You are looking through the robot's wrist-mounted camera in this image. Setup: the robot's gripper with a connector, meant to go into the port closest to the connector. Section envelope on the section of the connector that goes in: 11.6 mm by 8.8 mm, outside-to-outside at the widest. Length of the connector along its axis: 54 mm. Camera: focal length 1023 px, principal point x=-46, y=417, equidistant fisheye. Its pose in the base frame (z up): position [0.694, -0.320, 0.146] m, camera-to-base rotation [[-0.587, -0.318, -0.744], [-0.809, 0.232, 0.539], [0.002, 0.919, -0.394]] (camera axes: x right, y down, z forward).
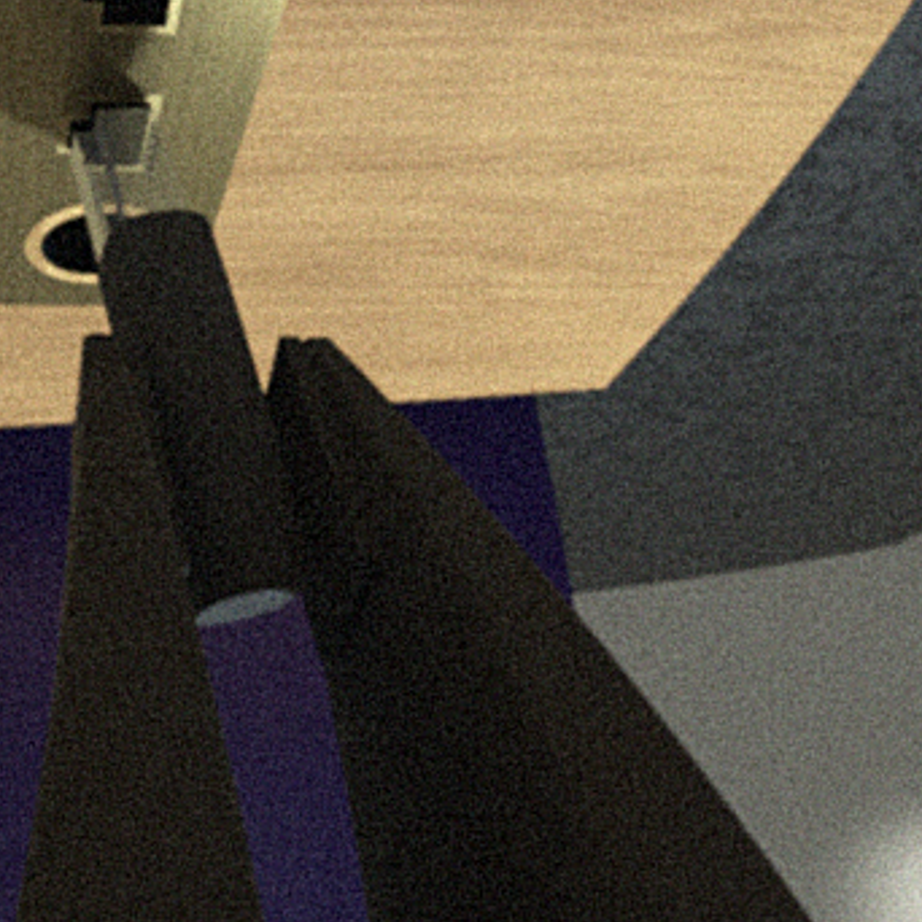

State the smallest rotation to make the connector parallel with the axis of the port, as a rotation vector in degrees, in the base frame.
[-7, 5, 0]
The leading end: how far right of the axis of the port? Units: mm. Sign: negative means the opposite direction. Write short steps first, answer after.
Leading end at x=118, y=139, port at x=116, y=134
Gap along the axis ≈ 1.6 mm
Pushed straight in, it lands at x=117, y=128
Its miss has a component of 1.8 px right
Scale that way ≈ 8.6 px/mm
Offset = 1.8 / 8.6 = 0.2 mm
Final answer: 0.2
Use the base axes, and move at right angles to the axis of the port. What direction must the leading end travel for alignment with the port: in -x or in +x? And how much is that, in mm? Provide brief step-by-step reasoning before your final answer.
Move right ≈ -0.2 mm, along [-0.41, -0.91, 0.00]
Move away from the camera ≈ 1.0 mm, along [-0.91, 0.41, 0.00]
x: -0.2 × -0.41 + 1.0 × -0.91 = -0.8 mm
Final answer: 0.8 mm -x
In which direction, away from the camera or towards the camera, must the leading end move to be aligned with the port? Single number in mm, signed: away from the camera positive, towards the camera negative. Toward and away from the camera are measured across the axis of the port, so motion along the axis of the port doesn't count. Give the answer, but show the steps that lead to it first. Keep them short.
Leading end at x=118, y=139, port at x=116, y=134
Gap along the axis ≈ 1.6 mm
Pushed straight in, it lands at x=117, y=128
Its miss has a component of 5.4 px towards the camera
Scale that way ≈ 5.36 px/mm
Offset = 5.4 / 5.36 = 1.0 mm
Final answer: 1.0
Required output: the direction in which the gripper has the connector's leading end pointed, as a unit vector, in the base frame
[0.09, 0.13, -0.99]
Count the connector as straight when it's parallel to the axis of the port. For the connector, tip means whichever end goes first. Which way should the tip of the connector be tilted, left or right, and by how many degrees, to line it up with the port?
Right, 9 degrees
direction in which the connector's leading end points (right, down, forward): [-0.16, -0.91, 0.39]
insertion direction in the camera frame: [0.00, -0.92, 0.39]
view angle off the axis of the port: 51°
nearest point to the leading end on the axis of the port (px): x=117, y=145
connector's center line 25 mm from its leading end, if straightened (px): x=138, y=332
